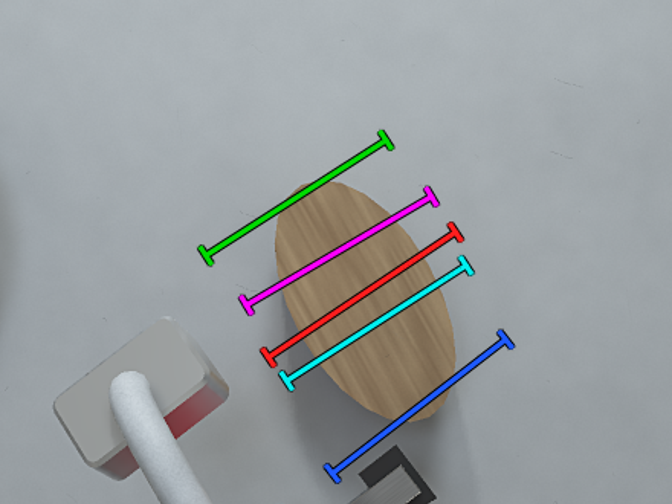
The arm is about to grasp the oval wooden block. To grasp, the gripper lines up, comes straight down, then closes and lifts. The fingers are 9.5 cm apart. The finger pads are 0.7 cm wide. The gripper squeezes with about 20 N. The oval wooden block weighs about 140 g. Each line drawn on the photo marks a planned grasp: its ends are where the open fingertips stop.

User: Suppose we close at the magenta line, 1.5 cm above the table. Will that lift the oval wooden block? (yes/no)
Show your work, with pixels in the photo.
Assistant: Open fingertips: (246, 305) and (431, 196)
Way in: clear.
The fingers overlap it by 2.9 cm from their tips.
Width at the pads: 5.5 cm
Once gripped, the pads press on it about 15° from head-on.
Weight: about 140 g
Center of mass: (362, 300), 2.4 cm horizontally from the middle of where it's gripped
The pads can hold that.
Answer: yes
